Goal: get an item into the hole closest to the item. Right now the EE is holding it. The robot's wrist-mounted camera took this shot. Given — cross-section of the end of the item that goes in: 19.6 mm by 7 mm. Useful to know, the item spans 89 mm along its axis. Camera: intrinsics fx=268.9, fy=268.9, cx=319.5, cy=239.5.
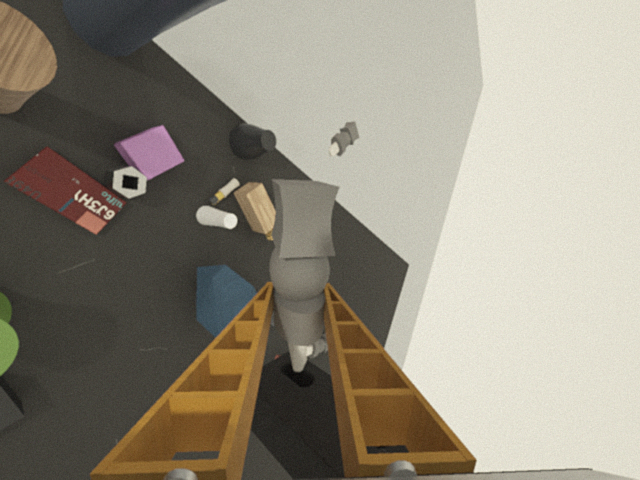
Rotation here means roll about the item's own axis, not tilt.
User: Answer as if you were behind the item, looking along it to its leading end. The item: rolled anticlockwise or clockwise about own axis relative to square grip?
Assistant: Anticlockwise

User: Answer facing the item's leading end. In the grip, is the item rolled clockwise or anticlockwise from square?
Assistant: Clockwise

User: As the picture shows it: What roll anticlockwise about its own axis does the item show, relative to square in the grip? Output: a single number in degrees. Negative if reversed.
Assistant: 11
